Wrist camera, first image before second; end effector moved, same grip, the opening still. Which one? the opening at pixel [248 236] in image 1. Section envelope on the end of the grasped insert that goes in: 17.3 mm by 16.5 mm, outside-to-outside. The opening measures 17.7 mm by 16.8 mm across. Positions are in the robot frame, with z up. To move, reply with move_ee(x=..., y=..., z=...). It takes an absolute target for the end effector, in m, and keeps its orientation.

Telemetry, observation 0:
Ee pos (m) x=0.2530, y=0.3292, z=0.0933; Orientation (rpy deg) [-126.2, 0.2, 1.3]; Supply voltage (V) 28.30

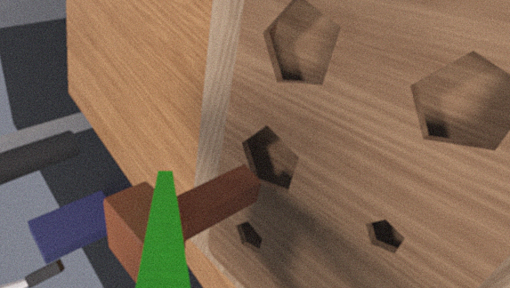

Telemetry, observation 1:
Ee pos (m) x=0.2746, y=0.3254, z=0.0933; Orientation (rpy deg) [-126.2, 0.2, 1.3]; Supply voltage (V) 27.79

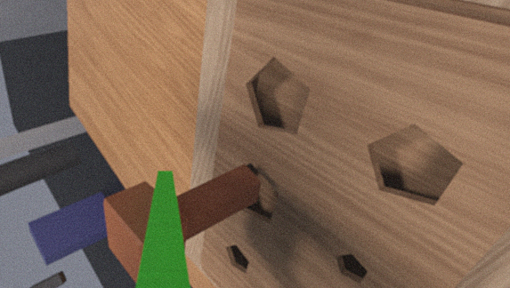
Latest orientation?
[-126.2, 0.2, 1.3]
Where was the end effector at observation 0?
x=0.2530, y=0.3292, z=0.0933
